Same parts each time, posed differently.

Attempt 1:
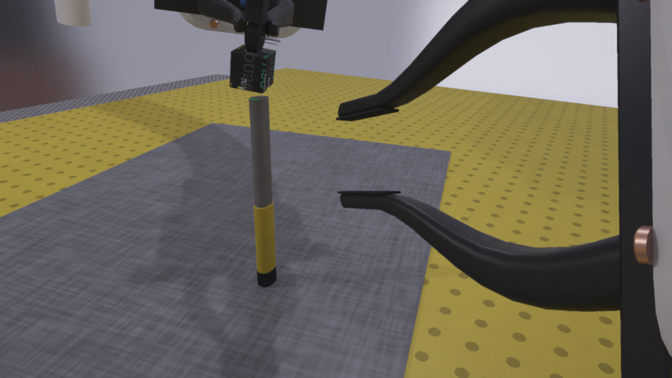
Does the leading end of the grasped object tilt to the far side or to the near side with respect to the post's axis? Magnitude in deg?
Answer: Far side, 6°
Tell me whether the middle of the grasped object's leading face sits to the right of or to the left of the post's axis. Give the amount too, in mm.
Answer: Left, 3 mm
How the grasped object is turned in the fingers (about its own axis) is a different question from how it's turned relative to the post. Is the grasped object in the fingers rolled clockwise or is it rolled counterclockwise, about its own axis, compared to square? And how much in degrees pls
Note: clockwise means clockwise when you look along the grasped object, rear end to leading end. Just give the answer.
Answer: Clockwise, 21°
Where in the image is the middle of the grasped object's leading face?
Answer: (252, 85)
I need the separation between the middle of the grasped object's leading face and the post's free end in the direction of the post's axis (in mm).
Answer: 6 mm

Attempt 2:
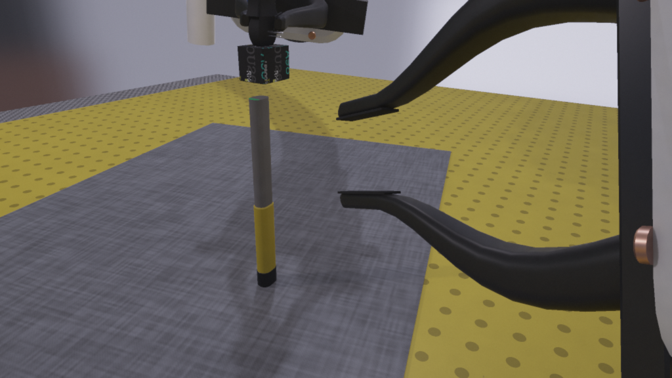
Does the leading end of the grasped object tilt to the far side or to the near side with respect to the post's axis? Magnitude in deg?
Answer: 0°
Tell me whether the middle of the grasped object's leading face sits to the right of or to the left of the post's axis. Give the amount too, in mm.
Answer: Right, 3 mm
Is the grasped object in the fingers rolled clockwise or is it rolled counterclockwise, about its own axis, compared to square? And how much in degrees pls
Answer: Clockwise, 29°
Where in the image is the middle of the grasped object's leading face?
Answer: (265, 79)
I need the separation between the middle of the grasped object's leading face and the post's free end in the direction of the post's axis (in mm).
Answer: 8 mm

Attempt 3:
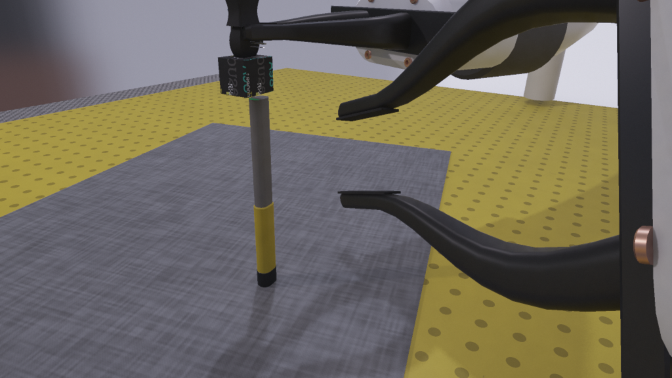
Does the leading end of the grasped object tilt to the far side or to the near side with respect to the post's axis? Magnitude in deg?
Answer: 0°
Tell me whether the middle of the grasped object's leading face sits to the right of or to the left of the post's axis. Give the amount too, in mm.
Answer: Left, 5 mm
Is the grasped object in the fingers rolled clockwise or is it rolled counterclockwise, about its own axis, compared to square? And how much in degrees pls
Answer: Counterclockwise, 27°
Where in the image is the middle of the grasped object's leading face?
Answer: (247, 92)
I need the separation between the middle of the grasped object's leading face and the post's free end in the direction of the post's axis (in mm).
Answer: 4 mm

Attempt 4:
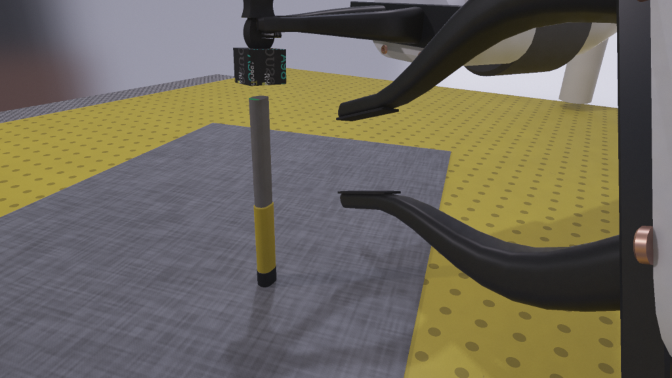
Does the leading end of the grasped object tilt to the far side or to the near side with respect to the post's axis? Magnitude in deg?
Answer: Near side, 4°
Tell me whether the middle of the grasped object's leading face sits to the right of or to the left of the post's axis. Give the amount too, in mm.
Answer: Right, 1 mm
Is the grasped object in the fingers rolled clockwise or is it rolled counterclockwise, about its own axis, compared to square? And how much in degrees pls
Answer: Counterclockwise, 11°
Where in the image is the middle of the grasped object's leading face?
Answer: (260, 83)
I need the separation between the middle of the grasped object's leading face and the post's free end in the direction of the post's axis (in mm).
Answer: 7 mm

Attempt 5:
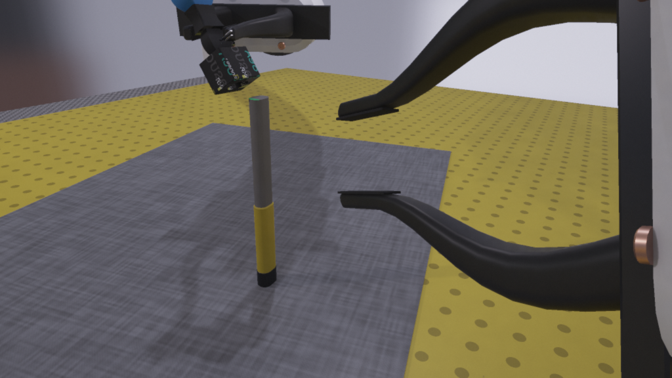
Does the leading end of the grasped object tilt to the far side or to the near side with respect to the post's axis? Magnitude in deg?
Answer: Near side, 25°
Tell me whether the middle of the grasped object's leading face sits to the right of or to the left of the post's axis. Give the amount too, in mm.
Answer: Left, 9 mm
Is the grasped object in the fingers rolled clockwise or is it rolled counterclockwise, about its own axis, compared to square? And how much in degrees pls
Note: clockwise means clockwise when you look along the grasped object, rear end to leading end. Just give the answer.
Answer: Clockwise, 27°
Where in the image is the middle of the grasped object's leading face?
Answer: (238, 85)
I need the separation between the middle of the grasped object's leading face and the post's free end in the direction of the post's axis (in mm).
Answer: 5 mm
